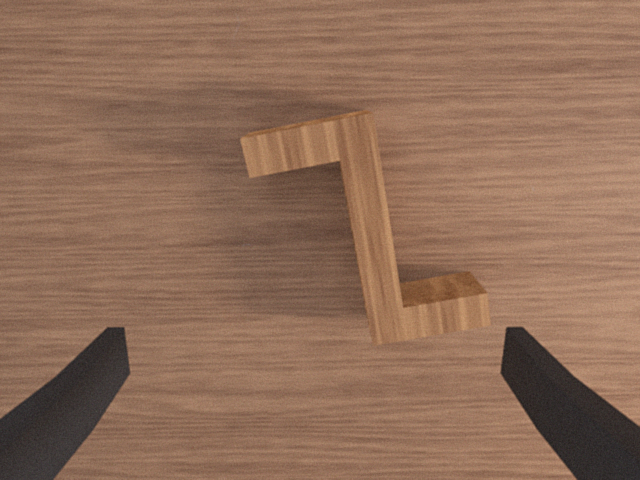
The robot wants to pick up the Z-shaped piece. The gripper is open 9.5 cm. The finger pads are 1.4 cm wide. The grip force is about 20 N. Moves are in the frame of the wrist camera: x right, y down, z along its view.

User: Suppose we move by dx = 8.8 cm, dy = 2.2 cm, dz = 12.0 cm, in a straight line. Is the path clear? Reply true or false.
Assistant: false

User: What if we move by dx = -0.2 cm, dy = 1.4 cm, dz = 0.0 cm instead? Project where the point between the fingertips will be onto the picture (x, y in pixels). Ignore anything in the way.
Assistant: [306, 407]

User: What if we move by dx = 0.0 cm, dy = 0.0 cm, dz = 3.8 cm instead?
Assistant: [316, 325]
